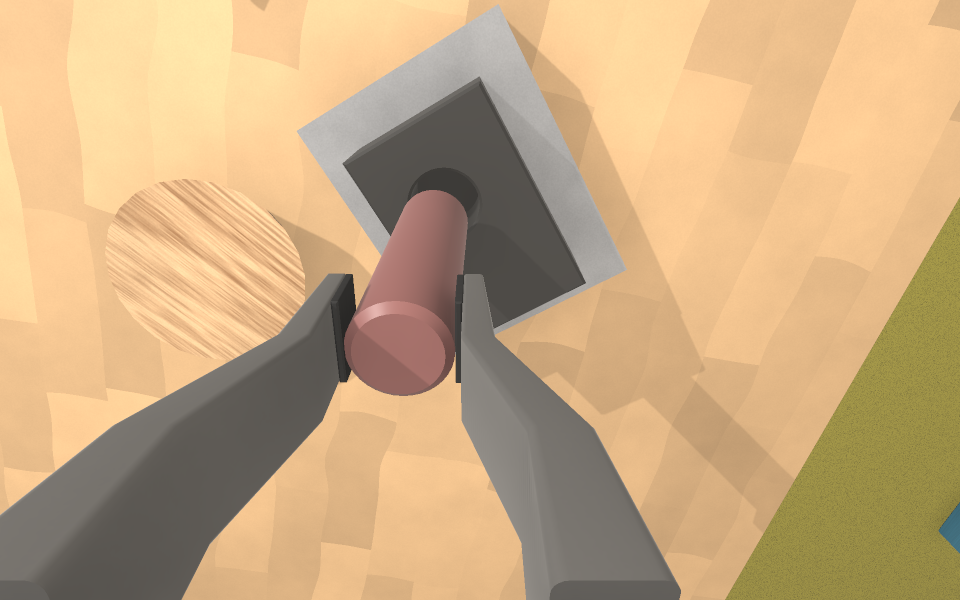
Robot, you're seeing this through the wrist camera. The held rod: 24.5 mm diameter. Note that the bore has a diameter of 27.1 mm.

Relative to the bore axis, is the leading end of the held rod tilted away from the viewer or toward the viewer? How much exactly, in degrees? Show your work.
Leading end at (435, 220)
50 mm back along its center line: (419, 275)
If it were straight, that would be at (422, 272)
The difference has a component of 4.4 px away from the viewer
At about 3.2 px/mm, that's 4.4 / 3.2 = 1.4 mm
Its rear end leans asin(1.4 / 50) = 2° that way, so its leading end points toward the viewer
Answer: 2° toward
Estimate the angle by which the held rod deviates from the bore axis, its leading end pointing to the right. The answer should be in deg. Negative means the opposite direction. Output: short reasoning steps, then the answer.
Leading end at (435, 220)
50 mm back along its center line: (419, 275)
If it were straight, that would be at (422, 272)
The difference has a component of 1.8 px to the left
At about 3.51 px/mm, that's 1.8 / 3.51 = 0.5 mm
Its rear end leans asin(0.5 / 50) = 1° that way, so its leading end points to the right
Answer: 1
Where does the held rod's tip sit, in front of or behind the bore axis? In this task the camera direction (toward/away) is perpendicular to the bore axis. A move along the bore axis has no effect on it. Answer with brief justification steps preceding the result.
Leading end at (435, 220), bore at (444, 205)
Gap along the axis ≈ 11.6 mm
Pushed straight in, it lands at (437, 212)
Its miss has a component of 8.4 px away from the viewer
Scale that way ≈ 2.48 px/mm
Offset = 8.4 / 2.48 = 3.4 mm
Answer: Behind
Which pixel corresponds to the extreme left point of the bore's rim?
(410, 197)
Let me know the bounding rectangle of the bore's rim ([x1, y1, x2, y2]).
[410, 170, 479, 238]
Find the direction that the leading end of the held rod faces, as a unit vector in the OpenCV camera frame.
[0.01, -0.43, 0.90]
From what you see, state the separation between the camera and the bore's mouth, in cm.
21.2 cm
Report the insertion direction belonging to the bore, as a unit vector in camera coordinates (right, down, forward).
[-0.01, -0.41, 0.91]
